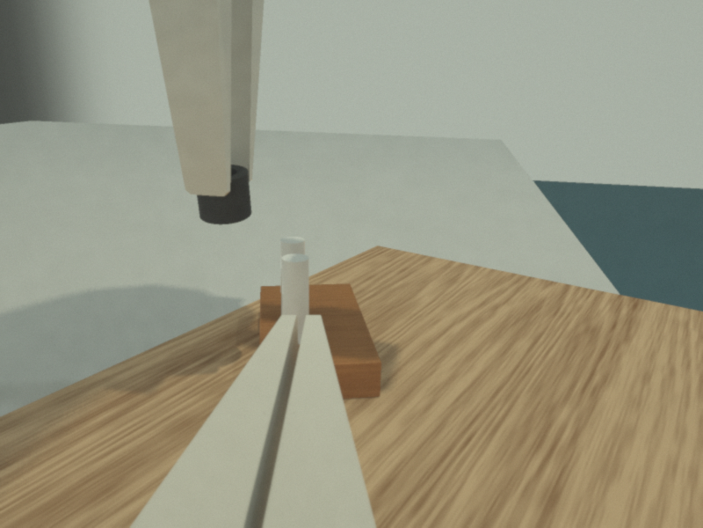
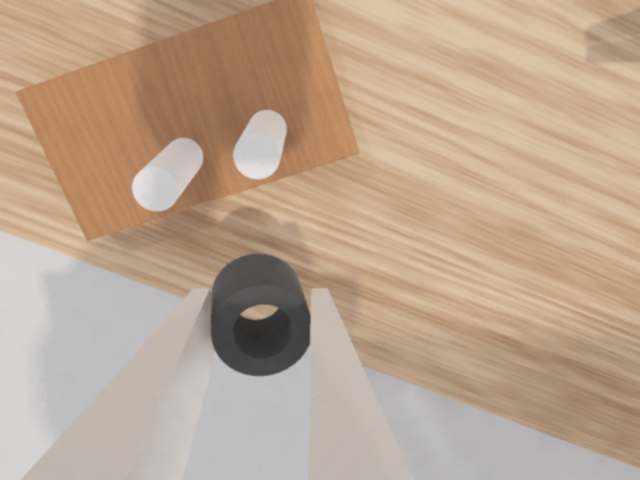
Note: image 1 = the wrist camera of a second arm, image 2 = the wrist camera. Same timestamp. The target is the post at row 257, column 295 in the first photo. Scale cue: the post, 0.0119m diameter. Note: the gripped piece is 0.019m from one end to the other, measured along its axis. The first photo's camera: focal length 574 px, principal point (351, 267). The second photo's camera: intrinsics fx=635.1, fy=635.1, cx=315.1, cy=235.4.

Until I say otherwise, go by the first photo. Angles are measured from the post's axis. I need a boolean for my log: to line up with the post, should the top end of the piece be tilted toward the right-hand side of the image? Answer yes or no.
yes
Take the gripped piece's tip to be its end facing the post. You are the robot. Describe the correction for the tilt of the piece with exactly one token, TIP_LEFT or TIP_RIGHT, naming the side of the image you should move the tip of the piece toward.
TIP_LEFT
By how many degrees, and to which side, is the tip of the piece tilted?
3° to the right
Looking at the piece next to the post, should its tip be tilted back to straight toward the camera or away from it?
Its tip should be tilted back toward the camera.
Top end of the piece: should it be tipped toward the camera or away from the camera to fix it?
away
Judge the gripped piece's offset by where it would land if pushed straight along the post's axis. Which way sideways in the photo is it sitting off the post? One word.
left
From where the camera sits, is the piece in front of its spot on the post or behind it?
behind
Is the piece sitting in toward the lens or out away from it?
out
